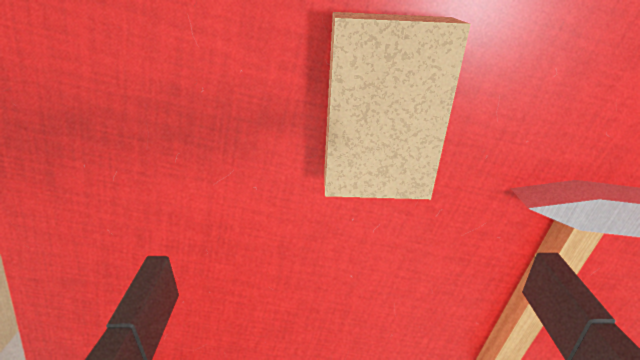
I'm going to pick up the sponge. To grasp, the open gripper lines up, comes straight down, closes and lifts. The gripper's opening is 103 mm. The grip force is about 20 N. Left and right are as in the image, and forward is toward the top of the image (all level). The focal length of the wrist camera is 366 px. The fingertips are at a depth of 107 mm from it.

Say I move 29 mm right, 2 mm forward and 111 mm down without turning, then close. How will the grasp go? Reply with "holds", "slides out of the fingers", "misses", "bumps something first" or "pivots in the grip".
misses
